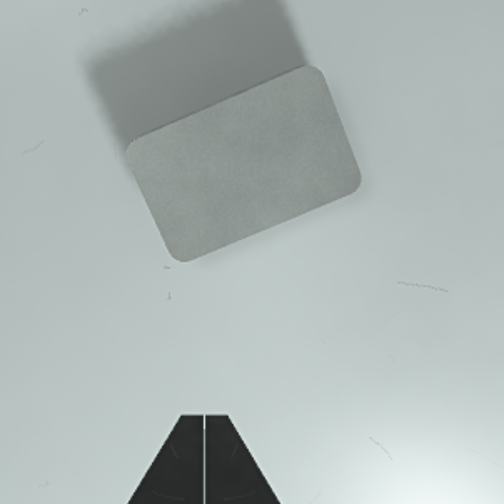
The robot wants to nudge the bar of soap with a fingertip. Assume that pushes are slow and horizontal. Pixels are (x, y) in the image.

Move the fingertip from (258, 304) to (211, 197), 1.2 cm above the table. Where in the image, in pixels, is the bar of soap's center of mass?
(242, 163)

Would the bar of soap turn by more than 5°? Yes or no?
Yes
